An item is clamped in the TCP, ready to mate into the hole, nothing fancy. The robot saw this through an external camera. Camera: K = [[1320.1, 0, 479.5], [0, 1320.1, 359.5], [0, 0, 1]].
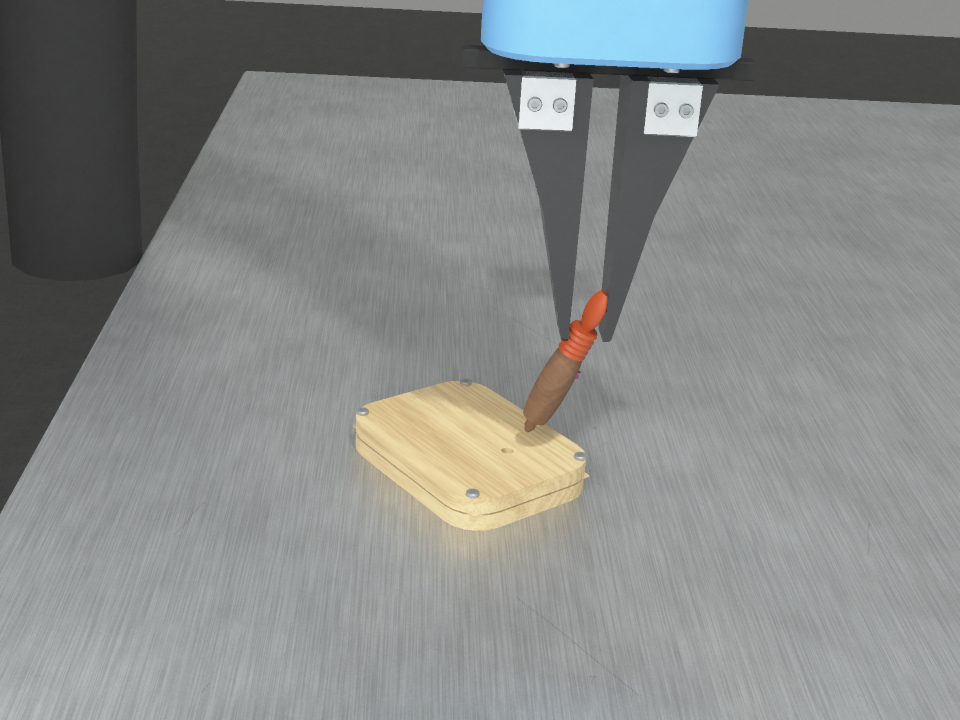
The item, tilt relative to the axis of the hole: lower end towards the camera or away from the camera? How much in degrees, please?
5 degrees away
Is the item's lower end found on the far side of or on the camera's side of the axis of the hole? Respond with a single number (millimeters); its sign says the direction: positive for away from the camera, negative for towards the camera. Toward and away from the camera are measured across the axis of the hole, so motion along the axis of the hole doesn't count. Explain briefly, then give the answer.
Lower end at (526, 430), hole at (507, 450)
Gap along the axis ≈ 5.8 mm
Pushed straight in, it lands at (525, 444)
Its miss has a component of 7.3 px away from the camera
Scale that way ≈ 1.34 px/mm
Offset = 7.3 / 1.34 = 5.4 mm
Answer: 5.4
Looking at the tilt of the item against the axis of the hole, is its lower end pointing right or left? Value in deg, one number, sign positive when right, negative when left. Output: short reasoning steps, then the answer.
Lower end at (526, 430)
50 mm back along its center line: (588, 322)
If it were straight, that would be at (537, 304)
The difference has a component of 52.2 px right
At about 2.89 px/mm, that's 52.2 / 2.89 = 18.1 mm
Its back end leans asin(18.1 / 50) = 21° that way, so its lower end points left
Answer: -21
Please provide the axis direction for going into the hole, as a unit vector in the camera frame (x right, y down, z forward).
[-0.06, 0.90, 0.43]
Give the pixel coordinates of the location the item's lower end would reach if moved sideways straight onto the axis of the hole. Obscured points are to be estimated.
(508, 436)
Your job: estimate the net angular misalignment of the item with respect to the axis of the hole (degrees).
22
